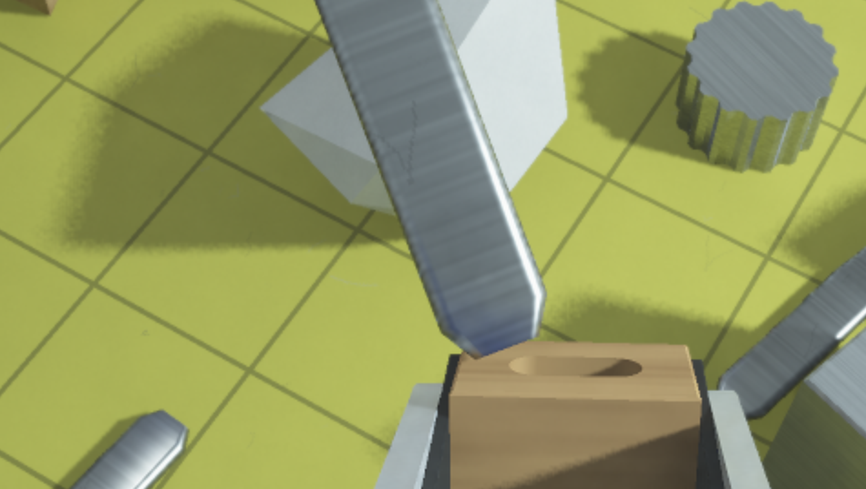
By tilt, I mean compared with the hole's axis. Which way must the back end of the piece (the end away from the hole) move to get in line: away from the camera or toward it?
Toward it
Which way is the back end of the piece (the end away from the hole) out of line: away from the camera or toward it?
Away from the camera
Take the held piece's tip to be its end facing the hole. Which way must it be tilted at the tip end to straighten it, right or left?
left
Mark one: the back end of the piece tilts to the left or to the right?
left
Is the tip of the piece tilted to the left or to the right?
The tip is tilted to the right.
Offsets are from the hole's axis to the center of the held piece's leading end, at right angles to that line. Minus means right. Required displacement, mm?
-7.4 mm
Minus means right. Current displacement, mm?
7.4 mm
